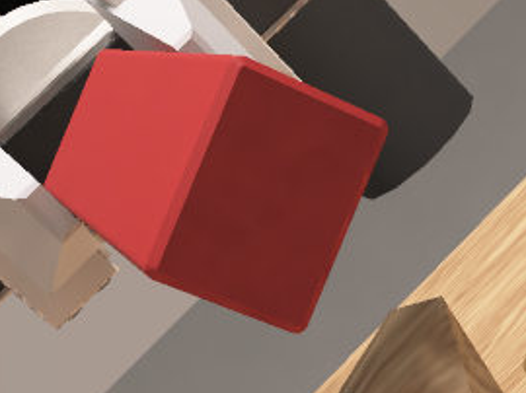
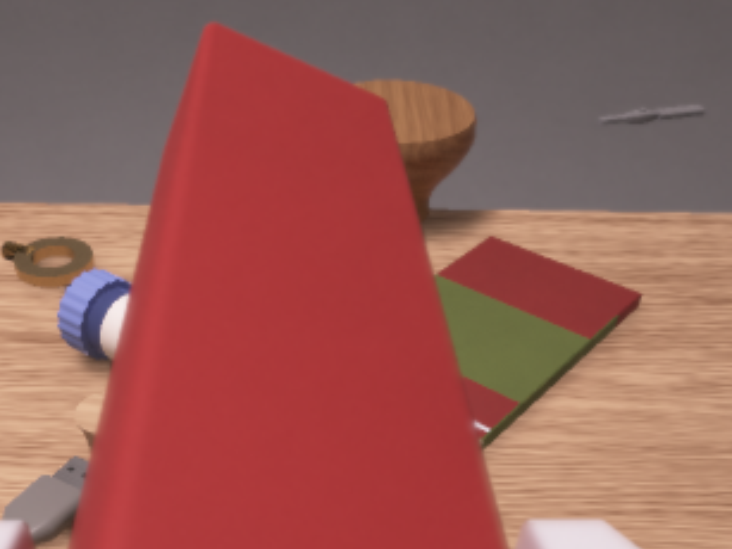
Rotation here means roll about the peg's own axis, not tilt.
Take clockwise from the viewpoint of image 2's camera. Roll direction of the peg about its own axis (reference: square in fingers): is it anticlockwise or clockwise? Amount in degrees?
Clockwise, 23°

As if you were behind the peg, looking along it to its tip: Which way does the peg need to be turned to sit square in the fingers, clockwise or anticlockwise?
Anticlockwise

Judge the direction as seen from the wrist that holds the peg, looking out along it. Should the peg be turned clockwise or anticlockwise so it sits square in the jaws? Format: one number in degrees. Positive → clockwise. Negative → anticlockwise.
-23

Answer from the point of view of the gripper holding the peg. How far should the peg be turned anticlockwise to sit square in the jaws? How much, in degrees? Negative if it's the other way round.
23

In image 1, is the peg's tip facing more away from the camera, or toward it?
Toward
